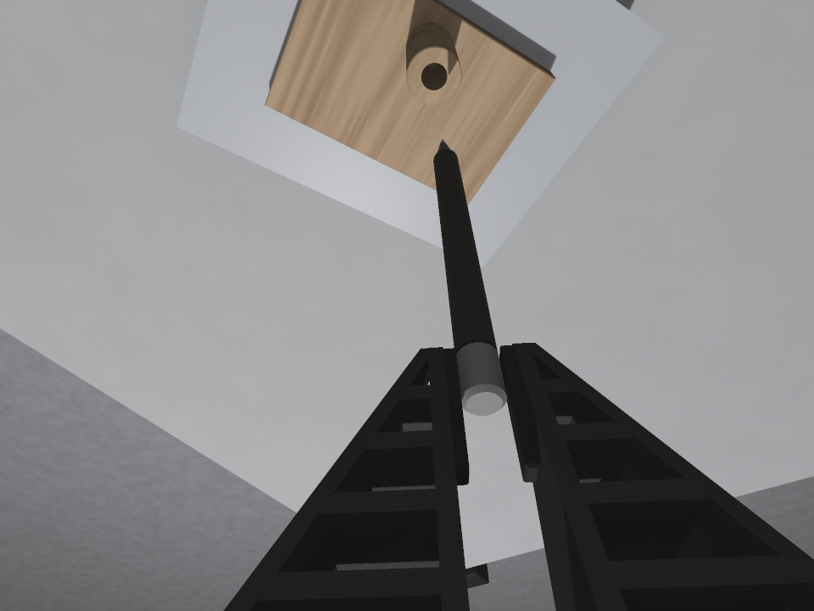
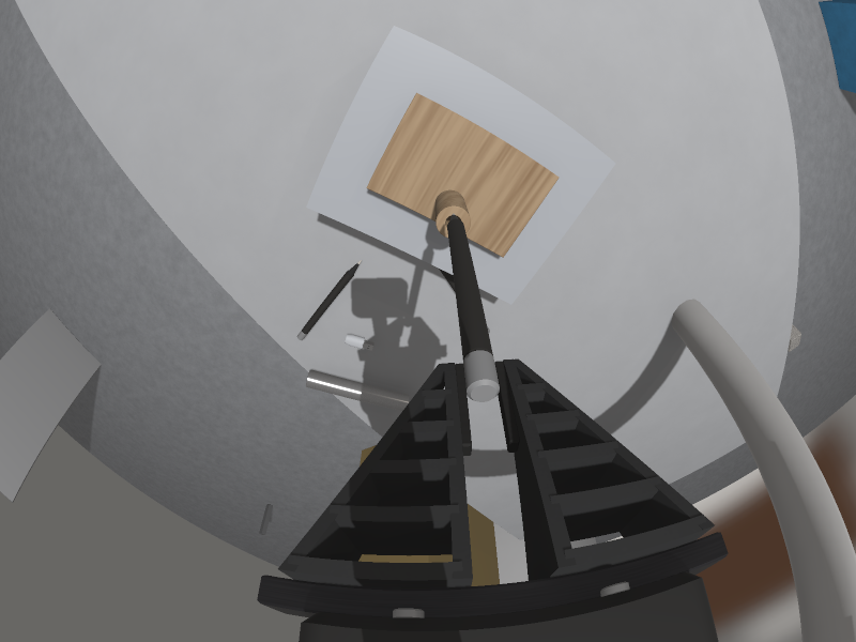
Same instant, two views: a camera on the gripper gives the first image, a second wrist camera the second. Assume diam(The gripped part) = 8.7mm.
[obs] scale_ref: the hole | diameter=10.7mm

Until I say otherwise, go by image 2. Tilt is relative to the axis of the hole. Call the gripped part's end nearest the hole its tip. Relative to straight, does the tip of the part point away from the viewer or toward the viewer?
toward

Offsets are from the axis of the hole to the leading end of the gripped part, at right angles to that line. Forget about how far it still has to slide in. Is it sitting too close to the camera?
Yes
